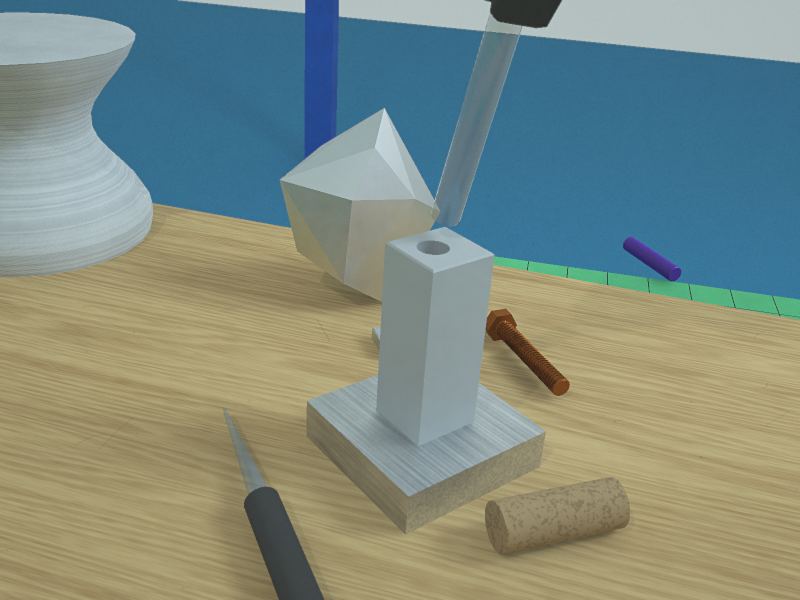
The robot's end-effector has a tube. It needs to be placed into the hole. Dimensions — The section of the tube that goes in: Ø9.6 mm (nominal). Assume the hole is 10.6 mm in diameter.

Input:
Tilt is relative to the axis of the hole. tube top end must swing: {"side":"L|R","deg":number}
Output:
{"side":"L","deg":10}
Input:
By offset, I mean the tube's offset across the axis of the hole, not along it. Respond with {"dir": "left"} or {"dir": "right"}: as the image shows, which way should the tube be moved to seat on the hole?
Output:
{"dir": "left"}
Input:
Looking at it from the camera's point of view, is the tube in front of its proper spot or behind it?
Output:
behind
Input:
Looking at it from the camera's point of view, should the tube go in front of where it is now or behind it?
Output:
front
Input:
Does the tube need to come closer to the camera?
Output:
Yes.
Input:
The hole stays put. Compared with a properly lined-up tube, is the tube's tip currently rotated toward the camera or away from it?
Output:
The tip is rotated 8° away from the camera.
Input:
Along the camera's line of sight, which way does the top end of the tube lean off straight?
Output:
Toward the camera
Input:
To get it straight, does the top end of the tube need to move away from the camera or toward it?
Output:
Away
